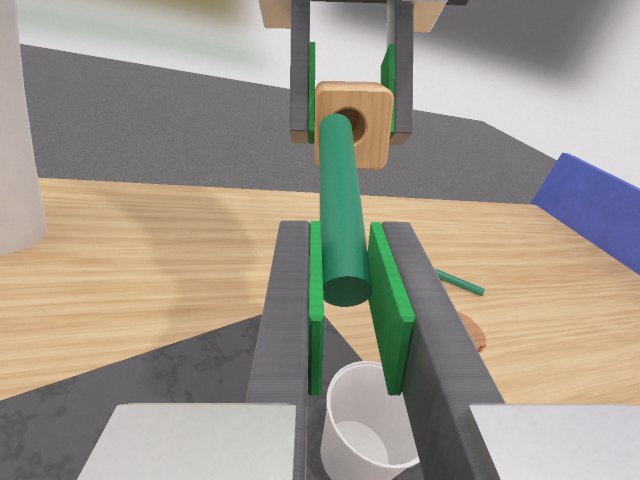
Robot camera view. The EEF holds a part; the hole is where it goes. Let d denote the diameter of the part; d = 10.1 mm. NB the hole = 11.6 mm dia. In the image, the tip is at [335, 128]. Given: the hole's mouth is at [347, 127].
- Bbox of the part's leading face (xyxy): [319, 113, 351, 143]
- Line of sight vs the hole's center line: 12.5°
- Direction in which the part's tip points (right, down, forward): [0.00, -0.72, 0.69]
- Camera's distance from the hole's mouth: 12.1 cm
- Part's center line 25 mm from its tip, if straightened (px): [340, 150]
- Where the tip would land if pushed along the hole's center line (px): [334, 127]

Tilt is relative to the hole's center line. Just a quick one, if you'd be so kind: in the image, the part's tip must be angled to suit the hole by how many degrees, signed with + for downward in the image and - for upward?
+17.7°

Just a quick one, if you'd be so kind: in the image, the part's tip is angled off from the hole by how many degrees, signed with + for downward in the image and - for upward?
-17.7°

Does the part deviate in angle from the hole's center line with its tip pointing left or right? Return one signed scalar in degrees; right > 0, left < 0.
+0.6

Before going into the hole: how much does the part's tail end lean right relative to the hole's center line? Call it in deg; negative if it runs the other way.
-0.6

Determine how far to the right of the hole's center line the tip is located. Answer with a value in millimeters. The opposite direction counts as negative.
-4

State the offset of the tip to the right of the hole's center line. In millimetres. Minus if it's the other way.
-4

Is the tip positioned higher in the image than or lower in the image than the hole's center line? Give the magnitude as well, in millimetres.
0 mm
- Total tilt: 17.7°
